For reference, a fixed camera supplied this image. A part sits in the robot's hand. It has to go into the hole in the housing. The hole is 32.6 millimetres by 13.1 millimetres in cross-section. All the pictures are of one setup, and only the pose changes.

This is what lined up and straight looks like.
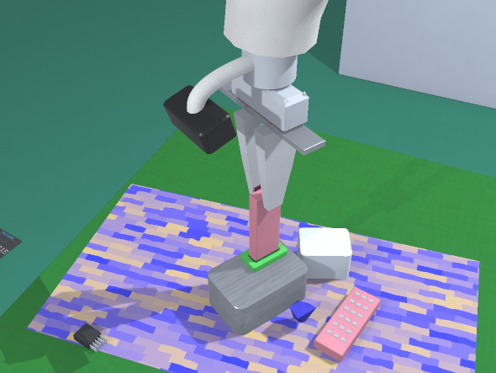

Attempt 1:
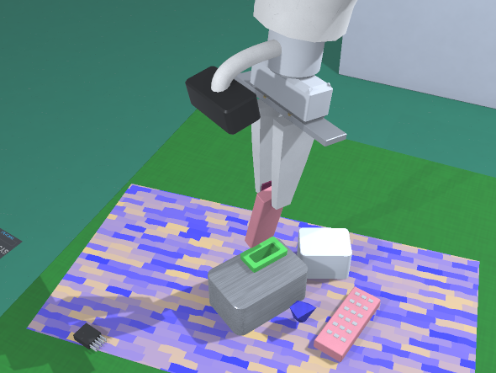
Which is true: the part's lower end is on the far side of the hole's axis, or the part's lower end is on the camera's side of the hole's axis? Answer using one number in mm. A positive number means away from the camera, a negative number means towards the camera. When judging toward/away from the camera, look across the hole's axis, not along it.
6.0
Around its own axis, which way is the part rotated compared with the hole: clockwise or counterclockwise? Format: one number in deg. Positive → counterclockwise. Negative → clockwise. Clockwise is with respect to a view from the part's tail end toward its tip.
1
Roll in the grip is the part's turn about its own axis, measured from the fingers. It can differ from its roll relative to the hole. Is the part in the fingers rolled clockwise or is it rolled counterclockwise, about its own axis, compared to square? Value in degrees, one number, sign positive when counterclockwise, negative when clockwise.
1
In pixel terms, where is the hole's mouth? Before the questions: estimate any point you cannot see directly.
(264, 251)
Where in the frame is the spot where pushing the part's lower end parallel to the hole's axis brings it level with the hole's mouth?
(259, 247)
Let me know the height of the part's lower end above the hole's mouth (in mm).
15.0

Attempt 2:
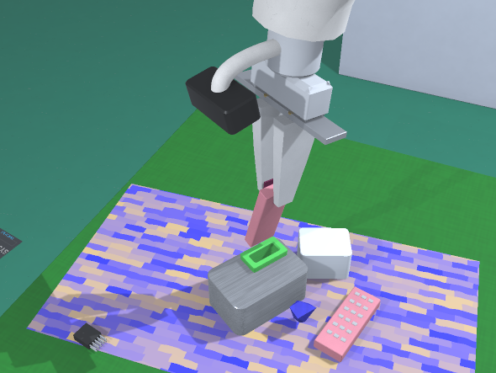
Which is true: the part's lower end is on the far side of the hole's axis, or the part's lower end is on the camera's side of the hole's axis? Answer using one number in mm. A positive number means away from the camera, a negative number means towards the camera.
7.4
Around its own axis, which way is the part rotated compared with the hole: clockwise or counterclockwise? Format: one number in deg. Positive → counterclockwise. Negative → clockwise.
0
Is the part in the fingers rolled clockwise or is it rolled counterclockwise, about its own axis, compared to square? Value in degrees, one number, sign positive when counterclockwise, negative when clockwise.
0
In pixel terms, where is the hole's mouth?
(264, 251)
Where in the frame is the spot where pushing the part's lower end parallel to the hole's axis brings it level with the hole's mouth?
(259, 246)
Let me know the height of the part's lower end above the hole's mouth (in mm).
14.4

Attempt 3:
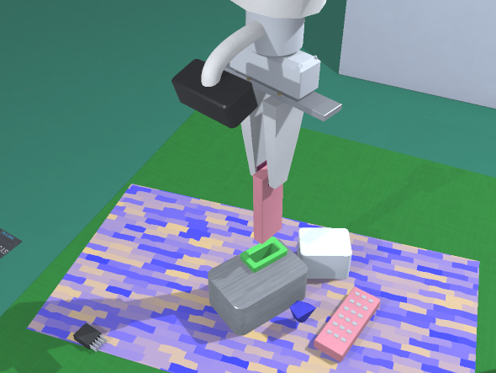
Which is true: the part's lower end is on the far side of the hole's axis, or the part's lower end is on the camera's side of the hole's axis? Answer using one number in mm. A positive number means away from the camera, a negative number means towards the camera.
-5.8
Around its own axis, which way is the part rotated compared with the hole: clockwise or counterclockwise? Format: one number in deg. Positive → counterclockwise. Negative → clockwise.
11
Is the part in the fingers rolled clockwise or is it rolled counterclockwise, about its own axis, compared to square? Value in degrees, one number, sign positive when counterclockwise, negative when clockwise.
0
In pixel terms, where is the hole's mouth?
(264, 251)
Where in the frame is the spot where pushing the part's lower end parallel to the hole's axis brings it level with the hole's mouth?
(267, 256)
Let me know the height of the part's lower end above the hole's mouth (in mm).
33.9

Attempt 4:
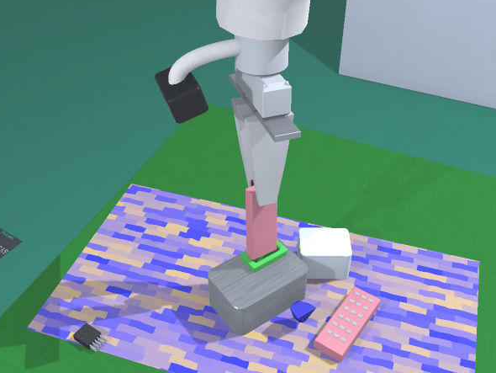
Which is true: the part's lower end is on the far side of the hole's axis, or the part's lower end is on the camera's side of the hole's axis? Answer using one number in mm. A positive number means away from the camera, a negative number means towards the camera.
-1.8
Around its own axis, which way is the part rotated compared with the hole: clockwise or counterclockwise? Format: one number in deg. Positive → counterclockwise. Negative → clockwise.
-3
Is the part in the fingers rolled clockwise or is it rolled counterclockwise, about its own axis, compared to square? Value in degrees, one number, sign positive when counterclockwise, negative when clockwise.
14
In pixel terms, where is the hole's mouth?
(264, 251)
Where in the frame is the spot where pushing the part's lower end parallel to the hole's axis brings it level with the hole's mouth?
(261, 253)
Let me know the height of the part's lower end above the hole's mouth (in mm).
2.1

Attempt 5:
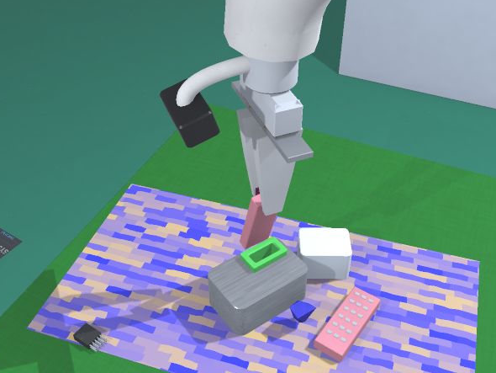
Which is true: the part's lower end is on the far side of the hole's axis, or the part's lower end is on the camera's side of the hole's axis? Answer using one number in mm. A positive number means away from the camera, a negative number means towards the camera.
15.6
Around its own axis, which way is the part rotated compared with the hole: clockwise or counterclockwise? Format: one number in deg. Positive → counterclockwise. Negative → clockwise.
-3
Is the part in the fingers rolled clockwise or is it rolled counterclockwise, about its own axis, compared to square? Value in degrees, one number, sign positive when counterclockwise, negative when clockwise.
11
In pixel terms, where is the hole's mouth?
(264, 251)
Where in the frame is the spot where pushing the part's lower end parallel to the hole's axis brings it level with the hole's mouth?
(254, 241)
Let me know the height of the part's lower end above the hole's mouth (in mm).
2.4

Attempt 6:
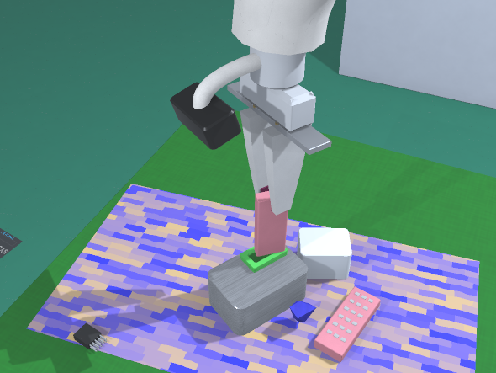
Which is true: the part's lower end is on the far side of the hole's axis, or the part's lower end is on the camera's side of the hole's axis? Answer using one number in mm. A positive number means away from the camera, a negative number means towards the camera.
2.7
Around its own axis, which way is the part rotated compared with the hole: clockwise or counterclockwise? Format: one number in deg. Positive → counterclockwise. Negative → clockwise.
-21
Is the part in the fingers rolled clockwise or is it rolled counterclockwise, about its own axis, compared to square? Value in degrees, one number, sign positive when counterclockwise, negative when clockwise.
-18
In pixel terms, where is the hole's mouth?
(264, 251)
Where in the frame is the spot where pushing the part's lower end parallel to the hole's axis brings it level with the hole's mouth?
(269, 250)
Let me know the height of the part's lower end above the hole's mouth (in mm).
0.9

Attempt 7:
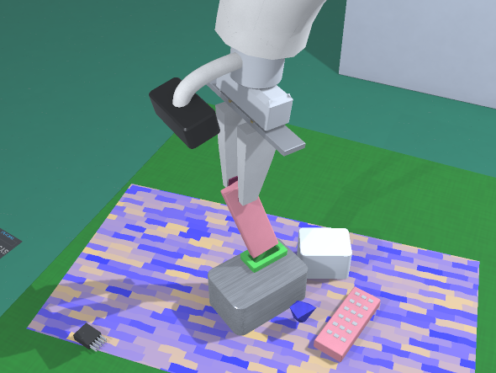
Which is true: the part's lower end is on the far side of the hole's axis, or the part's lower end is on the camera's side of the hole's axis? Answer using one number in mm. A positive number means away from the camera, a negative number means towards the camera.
0.0
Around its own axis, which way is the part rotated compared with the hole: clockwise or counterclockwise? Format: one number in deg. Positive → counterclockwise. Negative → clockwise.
-9
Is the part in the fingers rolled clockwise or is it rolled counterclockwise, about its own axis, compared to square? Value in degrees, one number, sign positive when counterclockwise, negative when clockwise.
-6
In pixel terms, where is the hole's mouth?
(264, 251)
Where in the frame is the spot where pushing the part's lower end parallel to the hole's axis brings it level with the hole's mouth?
(264, 251)
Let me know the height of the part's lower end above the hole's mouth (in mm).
5.4
